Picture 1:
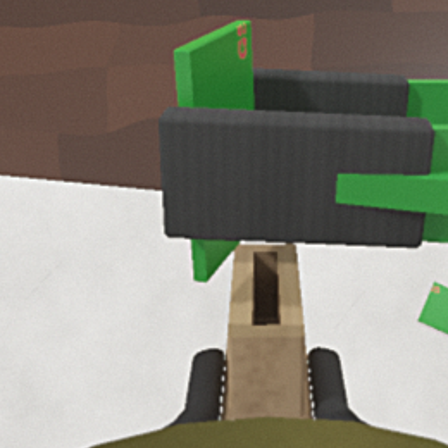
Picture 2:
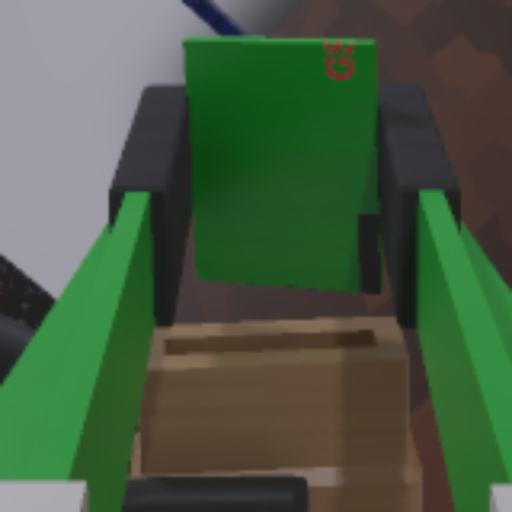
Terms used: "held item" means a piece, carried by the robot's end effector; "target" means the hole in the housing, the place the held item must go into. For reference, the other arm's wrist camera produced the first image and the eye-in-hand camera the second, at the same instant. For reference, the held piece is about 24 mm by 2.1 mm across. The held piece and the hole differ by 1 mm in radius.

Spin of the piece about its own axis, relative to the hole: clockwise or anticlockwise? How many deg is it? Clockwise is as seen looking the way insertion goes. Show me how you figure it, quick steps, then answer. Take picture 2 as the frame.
Across its leading end, its midline runs from (199, 277) to (382, 291)
Matched to the hole, that would run from (194, 289) to (382, 279)
So it's rolled about 18° clockwise
=> 18° clockwise

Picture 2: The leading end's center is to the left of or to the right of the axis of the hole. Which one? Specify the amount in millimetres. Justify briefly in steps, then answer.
Leading end at (288, 284), hole at (270, 342)
Gap along the axis ≈ 4.8 mm
Pushed straight in, it lands at (289, 319)
Its miss has a component of 20.3 px to the right
Scale that way ≈ 7.96 px/mm
Offset = 20.3 / 7.96 = 2.6 mm
=> 2.6 mm right

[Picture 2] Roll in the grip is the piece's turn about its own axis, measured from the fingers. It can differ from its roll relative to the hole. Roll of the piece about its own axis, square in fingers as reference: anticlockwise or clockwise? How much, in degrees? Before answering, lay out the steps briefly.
Across its leading end, its midline runs from (199, 277) to (382, 291)
Square in the fingers, that would run from (194, 287) to (383, 281)
So it's rolled about 14° clockwise
=> 14° clockwise

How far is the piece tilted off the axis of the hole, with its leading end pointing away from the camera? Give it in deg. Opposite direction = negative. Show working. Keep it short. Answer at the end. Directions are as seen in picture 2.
If it were straight, the piece would be seen about 64° from end-on
It's seen about 65° from end-on
Its tail end leans 65 - 64 = 1° further from the camera, so its leading end points nearer to the camera
=> -1

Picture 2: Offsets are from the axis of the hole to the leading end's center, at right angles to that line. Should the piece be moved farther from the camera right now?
No

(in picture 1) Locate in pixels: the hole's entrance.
(265, 285)

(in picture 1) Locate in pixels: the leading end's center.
(228, 249)

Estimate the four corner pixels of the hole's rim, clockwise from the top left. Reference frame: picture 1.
(253, 251), (277, 251), (280, 325), (251, 325)

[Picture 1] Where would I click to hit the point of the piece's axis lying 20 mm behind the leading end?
(221, 122)

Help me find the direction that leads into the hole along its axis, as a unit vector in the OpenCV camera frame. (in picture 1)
[-0.02, 0.88, 0.48]

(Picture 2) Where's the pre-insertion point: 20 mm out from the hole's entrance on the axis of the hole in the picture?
(265, 189)

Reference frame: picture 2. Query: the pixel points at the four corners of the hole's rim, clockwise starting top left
(165, 338), (373, 329), (378, 346), (164, 355)

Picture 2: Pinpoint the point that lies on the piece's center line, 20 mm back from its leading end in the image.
(282, 133)

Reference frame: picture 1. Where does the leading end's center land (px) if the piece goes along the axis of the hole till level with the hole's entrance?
(229, 277)

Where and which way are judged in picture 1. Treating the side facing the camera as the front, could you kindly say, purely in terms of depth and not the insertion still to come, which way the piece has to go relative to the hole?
Toward the front

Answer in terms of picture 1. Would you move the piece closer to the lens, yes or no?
Yes
